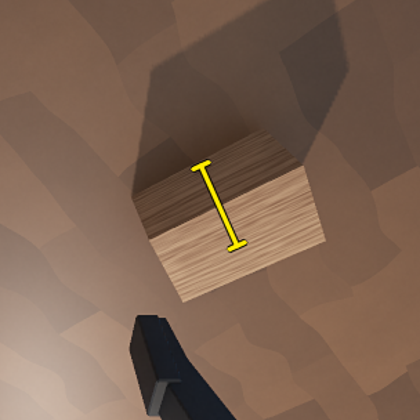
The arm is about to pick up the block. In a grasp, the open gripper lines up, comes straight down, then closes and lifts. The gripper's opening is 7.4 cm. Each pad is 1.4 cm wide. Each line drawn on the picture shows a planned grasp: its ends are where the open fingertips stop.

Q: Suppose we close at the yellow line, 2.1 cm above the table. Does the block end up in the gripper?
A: Yes
